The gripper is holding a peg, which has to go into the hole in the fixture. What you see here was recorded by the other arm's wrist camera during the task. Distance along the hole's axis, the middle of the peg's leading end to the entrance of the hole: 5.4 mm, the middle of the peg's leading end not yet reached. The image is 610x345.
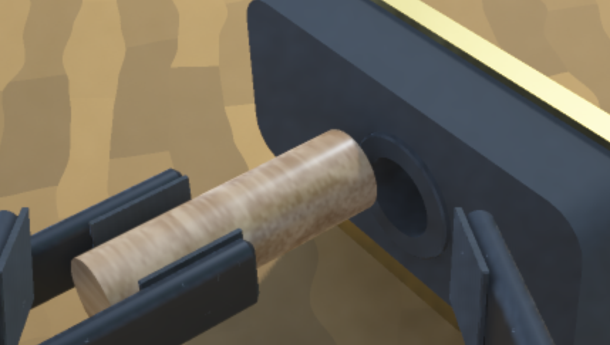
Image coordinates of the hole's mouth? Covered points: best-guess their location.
(398, 197)
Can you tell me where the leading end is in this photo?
(348, 168)
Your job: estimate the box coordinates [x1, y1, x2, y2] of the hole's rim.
[370, 157, 427, 237]
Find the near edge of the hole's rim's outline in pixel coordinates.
(417, 188)
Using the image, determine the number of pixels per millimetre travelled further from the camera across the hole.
2.7
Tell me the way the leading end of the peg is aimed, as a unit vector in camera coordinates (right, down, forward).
[0.82, -0.37, 0.44]
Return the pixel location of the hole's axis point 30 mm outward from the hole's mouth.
(257, 274)
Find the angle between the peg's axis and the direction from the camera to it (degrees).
62°
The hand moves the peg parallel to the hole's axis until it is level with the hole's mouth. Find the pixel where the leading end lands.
(373, 156)
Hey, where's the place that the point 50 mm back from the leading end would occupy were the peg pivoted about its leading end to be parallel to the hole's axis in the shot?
(97, 299)
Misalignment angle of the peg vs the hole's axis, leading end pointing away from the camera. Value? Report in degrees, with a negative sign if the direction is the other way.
1
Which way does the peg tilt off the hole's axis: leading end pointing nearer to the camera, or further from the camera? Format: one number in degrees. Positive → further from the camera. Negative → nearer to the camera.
1
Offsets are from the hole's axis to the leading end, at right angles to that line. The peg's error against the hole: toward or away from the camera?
Away
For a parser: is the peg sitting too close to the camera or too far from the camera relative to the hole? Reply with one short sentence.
It is too far from the camera.
